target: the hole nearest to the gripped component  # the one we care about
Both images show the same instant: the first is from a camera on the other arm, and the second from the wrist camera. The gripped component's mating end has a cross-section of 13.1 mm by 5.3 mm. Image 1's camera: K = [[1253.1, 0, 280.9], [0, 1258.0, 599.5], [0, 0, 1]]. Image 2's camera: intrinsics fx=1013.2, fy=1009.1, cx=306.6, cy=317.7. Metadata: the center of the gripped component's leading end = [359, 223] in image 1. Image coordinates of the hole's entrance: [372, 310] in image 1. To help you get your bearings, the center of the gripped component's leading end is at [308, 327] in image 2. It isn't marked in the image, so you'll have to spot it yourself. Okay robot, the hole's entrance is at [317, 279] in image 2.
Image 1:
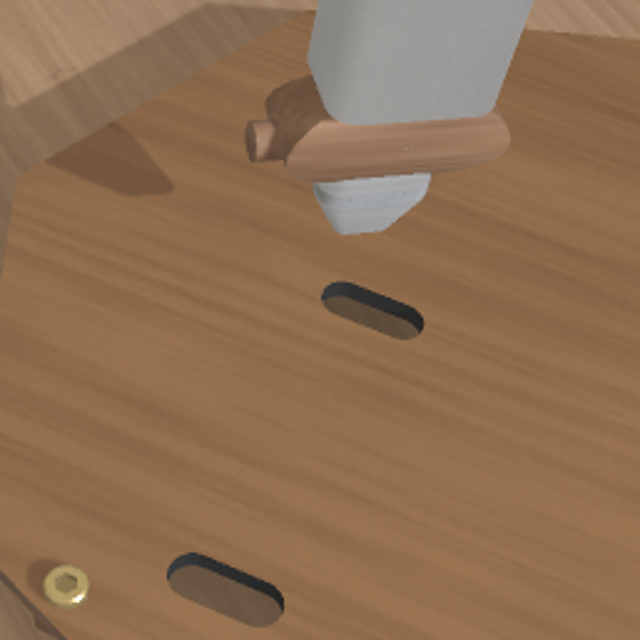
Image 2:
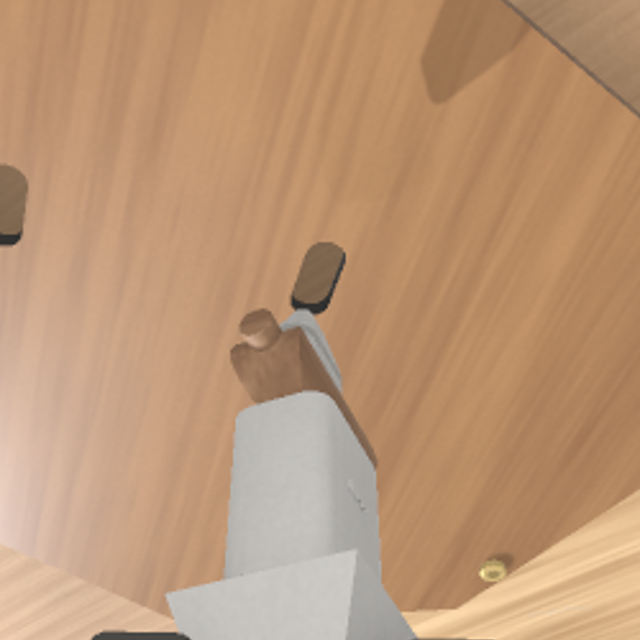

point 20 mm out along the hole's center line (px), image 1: [400, 189]
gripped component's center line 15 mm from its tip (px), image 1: [389, 119]
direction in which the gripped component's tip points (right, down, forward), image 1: [-0.15, 0.46, 0.88]
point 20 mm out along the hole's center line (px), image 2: [317, 374]
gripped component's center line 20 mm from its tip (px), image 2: [307, 447]
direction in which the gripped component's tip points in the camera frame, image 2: [0.01, -0.68, 0.73]
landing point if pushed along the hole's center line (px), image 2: [309, 258]
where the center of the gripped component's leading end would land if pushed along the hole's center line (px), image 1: [342, 312]

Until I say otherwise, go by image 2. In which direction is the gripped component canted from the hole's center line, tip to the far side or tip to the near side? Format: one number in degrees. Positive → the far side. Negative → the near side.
-4

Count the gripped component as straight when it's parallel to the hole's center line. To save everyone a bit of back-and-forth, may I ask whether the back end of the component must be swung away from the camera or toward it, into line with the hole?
Toward

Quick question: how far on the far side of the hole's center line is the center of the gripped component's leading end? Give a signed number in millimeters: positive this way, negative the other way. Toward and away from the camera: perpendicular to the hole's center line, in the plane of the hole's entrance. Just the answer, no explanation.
-4

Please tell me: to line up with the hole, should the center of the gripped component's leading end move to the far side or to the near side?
far side

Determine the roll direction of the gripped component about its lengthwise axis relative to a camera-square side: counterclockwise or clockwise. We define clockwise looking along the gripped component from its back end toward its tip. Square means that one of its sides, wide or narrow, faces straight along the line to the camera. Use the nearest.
counterclockwise

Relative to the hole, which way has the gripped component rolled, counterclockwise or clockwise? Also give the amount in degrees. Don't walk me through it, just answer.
39 degrees counterclockwise

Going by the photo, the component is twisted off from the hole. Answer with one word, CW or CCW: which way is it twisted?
CCW
